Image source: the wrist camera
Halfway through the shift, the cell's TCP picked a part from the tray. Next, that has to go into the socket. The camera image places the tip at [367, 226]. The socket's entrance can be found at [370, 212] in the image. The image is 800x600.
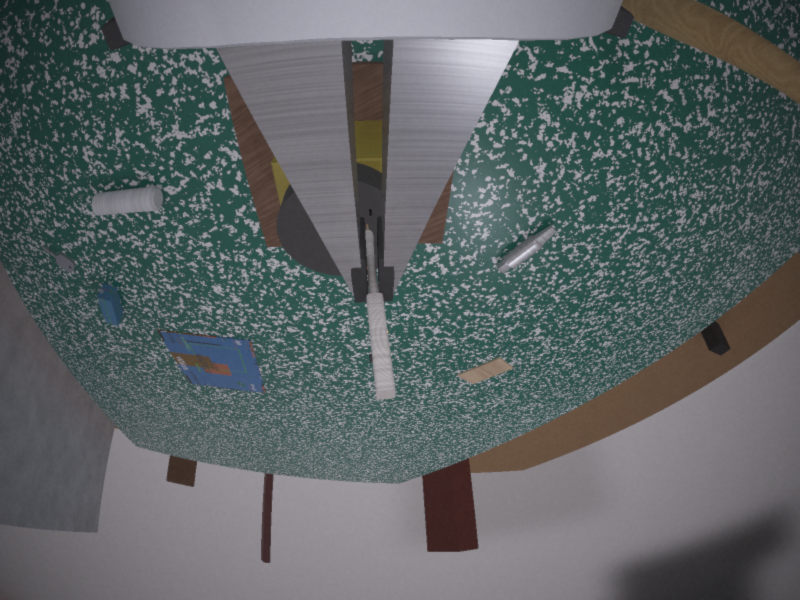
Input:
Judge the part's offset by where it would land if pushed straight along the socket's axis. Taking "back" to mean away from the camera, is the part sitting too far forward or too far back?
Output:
too far back
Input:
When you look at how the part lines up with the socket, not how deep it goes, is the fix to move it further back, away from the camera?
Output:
No
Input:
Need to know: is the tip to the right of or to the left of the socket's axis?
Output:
Left
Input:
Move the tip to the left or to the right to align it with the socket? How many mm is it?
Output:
1.6 mm right
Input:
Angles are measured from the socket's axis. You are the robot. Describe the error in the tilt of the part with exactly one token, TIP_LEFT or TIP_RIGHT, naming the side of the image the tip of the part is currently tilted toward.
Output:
TIP_LEFT
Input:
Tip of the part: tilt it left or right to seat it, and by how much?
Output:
Right by 5°
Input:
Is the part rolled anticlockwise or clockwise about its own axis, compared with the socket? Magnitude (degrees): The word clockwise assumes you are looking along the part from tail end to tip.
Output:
Unclear from this view: somewhere between 9° clockwise and 27° anticlockwise. A closer look or another angle would help.
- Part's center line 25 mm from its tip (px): [371, 263]
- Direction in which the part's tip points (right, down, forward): [-0.13, -0.78, 0.61]
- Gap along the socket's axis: 8.9 mm
